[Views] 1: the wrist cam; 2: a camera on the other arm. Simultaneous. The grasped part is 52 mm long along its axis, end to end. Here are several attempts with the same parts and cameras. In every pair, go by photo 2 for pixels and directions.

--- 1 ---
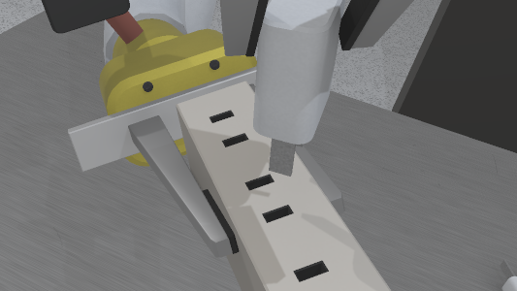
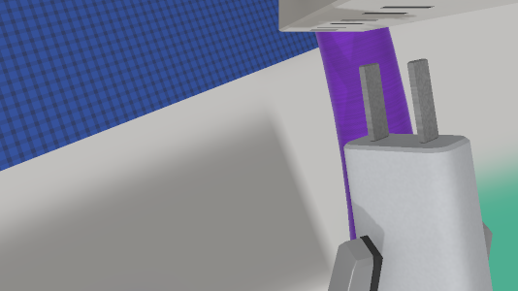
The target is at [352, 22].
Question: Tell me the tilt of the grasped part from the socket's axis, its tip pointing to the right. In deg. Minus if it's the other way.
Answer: -7
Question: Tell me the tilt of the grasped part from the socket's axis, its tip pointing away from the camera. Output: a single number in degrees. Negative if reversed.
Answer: -2
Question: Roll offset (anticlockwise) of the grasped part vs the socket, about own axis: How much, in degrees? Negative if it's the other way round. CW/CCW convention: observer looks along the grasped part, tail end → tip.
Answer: -41
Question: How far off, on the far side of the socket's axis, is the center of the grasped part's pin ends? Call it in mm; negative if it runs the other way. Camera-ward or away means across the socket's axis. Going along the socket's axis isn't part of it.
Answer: -1.7
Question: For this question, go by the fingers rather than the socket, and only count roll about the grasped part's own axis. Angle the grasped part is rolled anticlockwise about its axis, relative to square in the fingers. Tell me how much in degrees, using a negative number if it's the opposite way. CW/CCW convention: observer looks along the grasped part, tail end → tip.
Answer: -27

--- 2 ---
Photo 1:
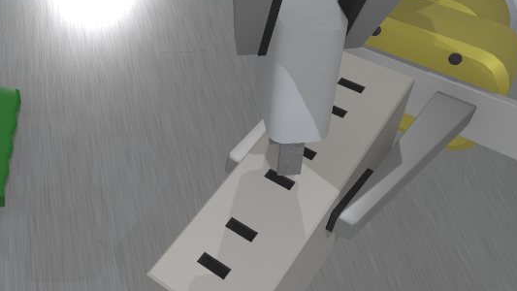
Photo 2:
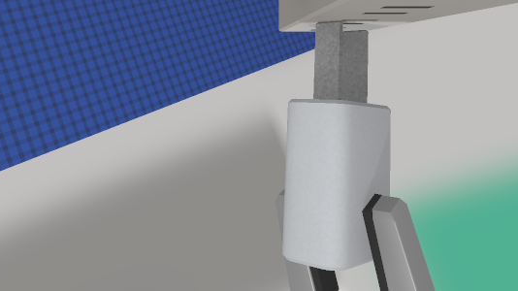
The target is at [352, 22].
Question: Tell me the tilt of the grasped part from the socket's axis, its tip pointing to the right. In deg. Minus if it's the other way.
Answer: 2
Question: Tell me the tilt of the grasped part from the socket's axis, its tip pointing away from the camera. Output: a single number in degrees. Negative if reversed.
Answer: 7
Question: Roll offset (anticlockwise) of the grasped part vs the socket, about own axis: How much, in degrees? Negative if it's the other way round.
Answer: 41
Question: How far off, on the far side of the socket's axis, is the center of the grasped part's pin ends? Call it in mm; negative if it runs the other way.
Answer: -0.7
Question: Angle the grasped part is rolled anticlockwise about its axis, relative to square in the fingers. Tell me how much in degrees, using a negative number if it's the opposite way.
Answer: 0

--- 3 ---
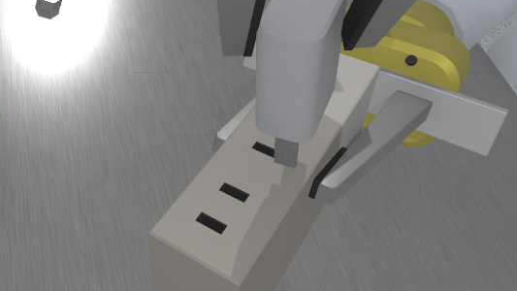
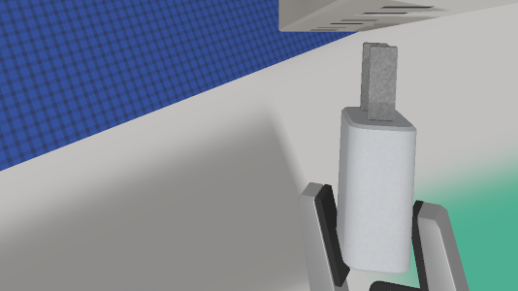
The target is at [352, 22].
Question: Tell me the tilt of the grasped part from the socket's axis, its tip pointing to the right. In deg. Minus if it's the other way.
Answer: 3
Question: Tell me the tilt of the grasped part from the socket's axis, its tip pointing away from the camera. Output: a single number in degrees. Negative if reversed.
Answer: -4
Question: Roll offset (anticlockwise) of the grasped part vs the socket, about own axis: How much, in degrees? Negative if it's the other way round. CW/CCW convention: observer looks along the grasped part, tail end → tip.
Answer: 7
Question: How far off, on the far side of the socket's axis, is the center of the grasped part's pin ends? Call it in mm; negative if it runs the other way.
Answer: 8.1
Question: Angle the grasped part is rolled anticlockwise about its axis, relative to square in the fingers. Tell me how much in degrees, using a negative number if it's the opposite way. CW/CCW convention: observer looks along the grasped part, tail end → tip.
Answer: -30

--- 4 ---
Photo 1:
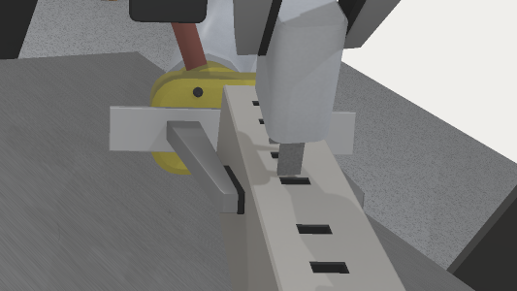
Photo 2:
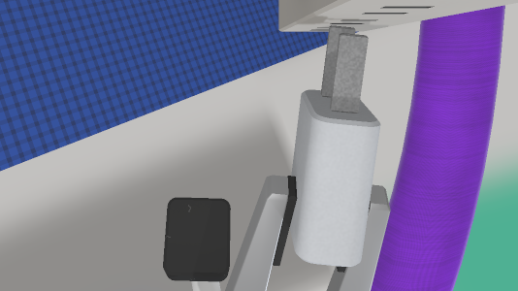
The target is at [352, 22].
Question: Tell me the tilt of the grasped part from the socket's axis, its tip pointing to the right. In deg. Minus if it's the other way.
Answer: 8
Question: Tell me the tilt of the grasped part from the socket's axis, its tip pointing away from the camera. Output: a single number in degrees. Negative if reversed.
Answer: -9
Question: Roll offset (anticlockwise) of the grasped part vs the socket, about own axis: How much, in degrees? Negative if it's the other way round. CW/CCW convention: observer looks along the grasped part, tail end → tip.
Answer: 0
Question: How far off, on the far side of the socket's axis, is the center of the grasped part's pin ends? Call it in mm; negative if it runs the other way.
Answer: -2.2
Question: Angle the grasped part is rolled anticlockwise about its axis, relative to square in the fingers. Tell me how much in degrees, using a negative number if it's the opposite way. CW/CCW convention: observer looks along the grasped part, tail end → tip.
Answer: 0

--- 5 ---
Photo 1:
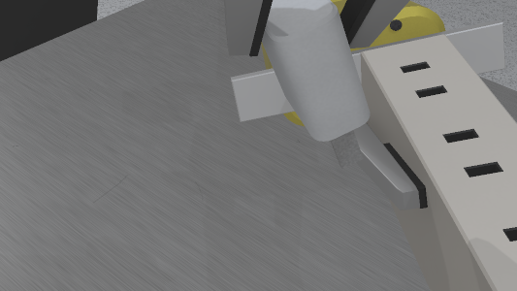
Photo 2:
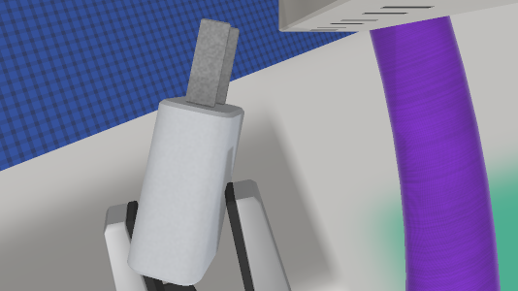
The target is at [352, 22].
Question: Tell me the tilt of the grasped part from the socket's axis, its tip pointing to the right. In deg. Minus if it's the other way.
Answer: 11
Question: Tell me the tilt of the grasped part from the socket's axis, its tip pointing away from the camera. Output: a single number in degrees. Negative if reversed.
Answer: 2
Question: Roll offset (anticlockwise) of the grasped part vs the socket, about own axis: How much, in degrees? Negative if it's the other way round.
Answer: 10
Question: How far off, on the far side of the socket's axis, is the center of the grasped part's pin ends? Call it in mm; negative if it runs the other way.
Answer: -12.7
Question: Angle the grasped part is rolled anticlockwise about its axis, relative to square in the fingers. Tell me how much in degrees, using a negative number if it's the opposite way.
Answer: 10
